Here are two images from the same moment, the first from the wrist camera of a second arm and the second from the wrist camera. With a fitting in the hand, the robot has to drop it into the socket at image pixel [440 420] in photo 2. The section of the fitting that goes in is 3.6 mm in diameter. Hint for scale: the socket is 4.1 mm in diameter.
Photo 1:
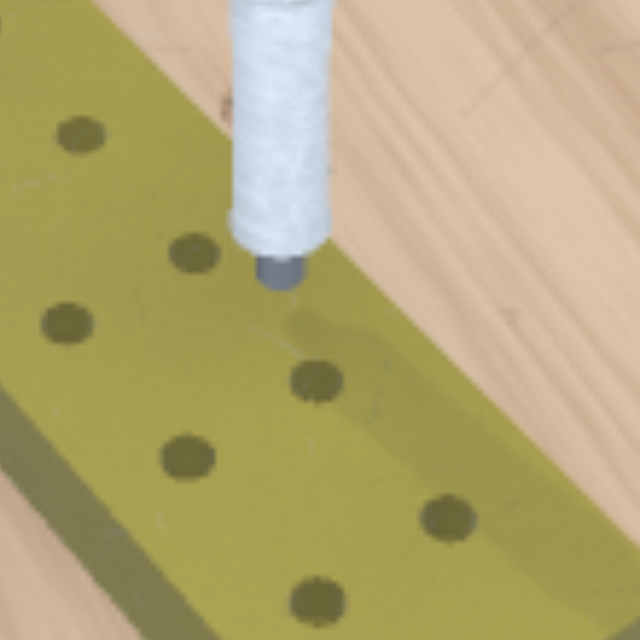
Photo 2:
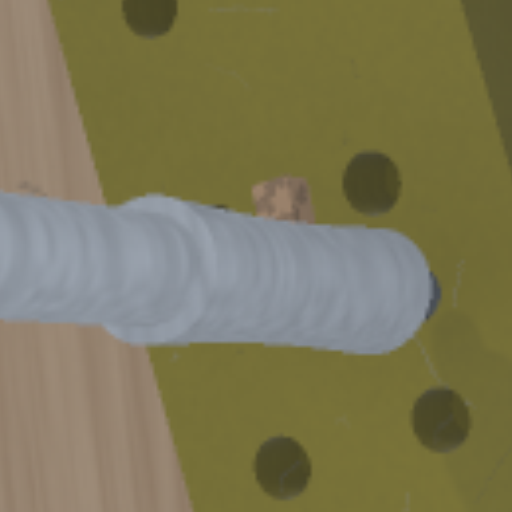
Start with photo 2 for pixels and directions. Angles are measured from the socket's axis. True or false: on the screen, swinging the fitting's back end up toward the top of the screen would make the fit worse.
True
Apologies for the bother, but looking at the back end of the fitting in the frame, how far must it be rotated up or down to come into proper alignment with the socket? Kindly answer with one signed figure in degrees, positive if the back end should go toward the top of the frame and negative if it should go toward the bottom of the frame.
-9°
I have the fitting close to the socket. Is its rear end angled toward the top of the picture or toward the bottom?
Top
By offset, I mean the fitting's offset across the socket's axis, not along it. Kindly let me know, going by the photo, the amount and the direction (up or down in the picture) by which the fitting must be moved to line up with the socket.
Down, 7.9 mm
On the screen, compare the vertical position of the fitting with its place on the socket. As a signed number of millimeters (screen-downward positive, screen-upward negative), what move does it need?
+7.9 mm
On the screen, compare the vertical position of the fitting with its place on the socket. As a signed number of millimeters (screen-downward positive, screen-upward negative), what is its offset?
-7.9 mm
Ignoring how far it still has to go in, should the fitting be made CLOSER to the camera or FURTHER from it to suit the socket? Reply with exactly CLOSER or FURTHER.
FURTHER
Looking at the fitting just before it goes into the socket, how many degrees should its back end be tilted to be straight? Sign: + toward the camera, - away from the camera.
-4°
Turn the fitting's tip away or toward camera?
toward
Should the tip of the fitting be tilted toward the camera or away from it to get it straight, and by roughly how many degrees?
Toward the camera, 4°
